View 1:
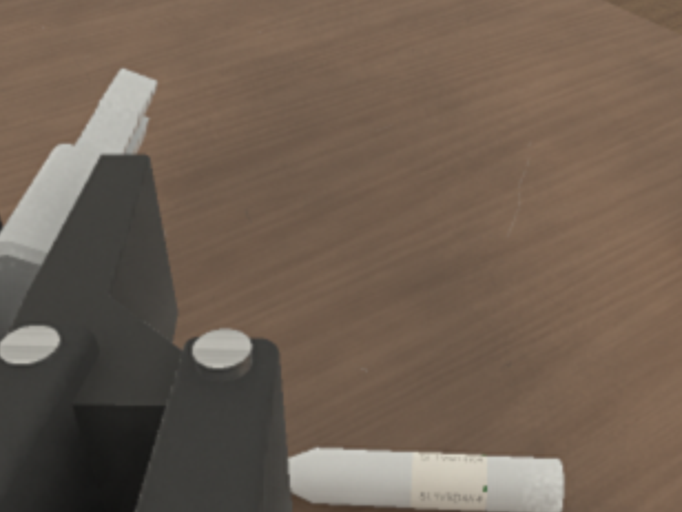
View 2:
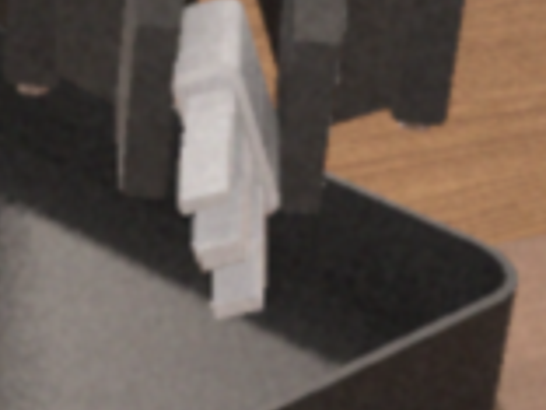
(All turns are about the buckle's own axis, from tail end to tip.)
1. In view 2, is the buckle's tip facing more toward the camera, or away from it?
toward

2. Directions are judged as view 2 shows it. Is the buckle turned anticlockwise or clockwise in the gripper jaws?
anticlockwise

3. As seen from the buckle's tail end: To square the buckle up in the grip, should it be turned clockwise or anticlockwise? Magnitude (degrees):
21° anticlockwise

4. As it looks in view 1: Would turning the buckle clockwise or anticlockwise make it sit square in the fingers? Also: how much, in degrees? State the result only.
21° anticlockwise

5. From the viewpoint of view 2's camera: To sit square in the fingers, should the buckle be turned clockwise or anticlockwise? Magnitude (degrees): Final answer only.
21° clockwise
